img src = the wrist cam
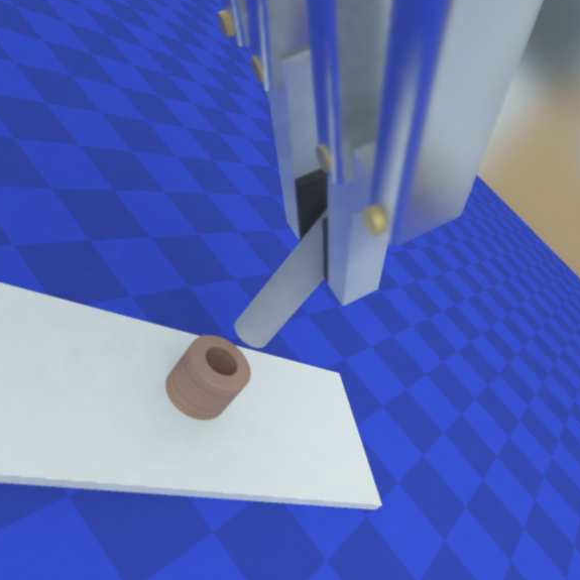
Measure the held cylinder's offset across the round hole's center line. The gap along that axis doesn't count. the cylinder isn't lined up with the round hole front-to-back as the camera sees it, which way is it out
forward, toward the camera
